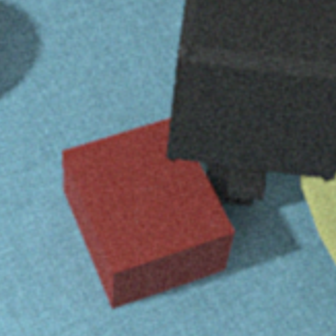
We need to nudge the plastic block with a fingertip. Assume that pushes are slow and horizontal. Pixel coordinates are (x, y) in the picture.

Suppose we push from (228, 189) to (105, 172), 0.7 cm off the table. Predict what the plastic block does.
It slides, and turns counterclockwise by about 45° (seen from above).
